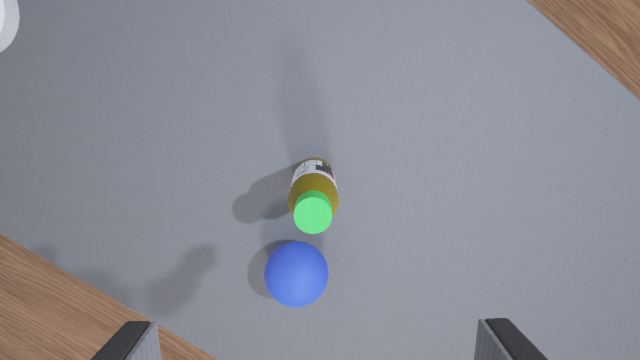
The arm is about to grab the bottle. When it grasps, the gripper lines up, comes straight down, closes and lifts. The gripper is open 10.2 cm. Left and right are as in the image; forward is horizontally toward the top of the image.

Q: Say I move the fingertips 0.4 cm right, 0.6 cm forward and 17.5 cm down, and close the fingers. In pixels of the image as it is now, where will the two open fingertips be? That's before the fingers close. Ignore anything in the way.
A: (257, 186) and (387, 185)

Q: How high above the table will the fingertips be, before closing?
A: 9.6 cm

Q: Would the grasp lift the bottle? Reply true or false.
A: false
